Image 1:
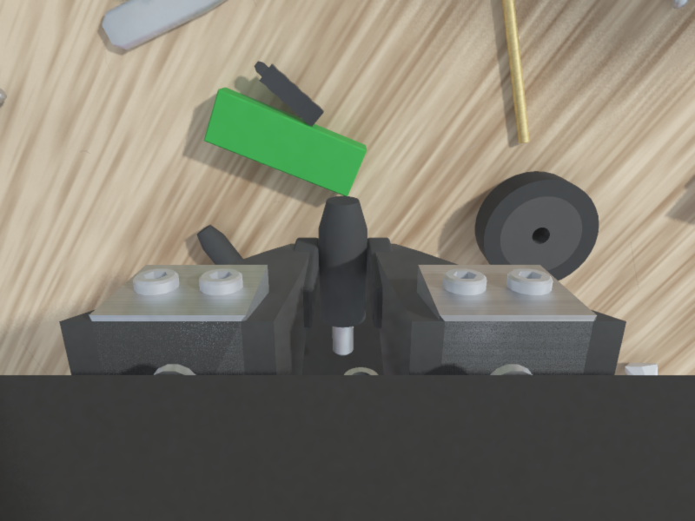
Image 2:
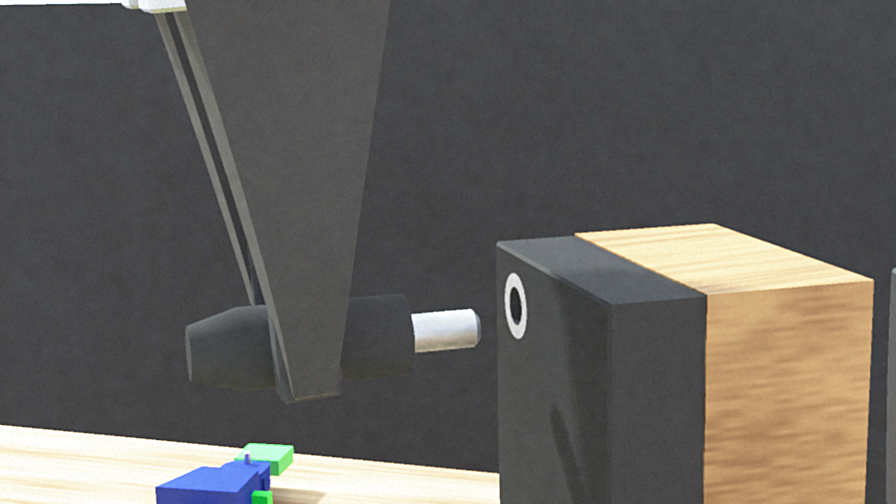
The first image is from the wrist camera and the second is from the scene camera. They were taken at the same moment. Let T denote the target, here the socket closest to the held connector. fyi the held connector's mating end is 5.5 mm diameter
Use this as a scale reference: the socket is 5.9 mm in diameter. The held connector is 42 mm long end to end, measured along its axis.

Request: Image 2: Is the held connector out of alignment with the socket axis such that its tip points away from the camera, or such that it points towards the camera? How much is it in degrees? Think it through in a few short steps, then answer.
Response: If it were straight, the held connector would be seen about 73° from end-on
It's seen about 73° from end-on
Its rear end leans 73 - 73 = 0°
Answer: 0°

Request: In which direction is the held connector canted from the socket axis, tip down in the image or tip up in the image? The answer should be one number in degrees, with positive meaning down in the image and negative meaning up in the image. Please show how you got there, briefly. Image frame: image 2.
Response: Tip at (477, 327)
30 mm back along its center line: (273, 346)
If it were straight, that would be at (273, 346)
The difference has a component of 0.0 px up in the image
At about 7.11 px/mm, that's 0.0 / 7.11 = 0.0 mm
Its rear end leans asin(0.0 / 30) = 0° that way
Answer: 0

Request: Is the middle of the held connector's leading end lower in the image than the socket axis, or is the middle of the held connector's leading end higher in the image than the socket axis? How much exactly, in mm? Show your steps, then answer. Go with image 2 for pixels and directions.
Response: Tip at (477, 327), socket at (515, 305)
Gap along the axis ≈ 7.7 mm
Pushed straight in, it lands at (526, 323)
Its miss has a component of 18.2 px down in the image
Scale that way ≈ 6.68 px/mm
Offset = 18.2 / 6.68 = 2.7 mm
Answer: lower, 2.7 mm

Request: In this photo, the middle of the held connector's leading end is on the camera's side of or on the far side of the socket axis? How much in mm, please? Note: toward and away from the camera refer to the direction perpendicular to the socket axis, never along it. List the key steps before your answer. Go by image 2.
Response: Image 2: tip at (477, 327), socket at (515, 305)
Image 1: tip at (342, 351), socket at (361, 378)
Let g be the gap along the axis, d the offset away from image 2's camera, and s the offset downward in image 2
s ≈ 2.7 mm
In image 2 it looks 5.9 mm out along the axis: 0.95 g + 0.31 d = 5.9
In image 1 it looks -5.1 mm across the axis (right is positive): 0.96 d - 0.3 s = -5.1
Solving: g = 7.7 mm, d = -4.5 mm
Answer: camera's side, 4.5 mm
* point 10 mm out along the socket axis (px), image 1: (361, 347)
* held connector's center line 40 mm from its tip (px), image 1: (342, 208)
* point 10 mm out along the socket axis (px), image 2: (452, 311)
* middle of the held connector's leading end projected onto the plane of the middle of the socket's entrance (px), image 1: (342, 375)

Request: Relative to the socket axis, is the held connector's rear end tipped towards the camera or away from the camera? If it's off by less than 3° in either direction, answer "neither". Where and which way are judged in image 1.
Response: neither

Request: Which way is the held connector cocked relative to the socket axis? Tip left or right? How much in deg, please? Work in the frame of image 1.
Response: 0°
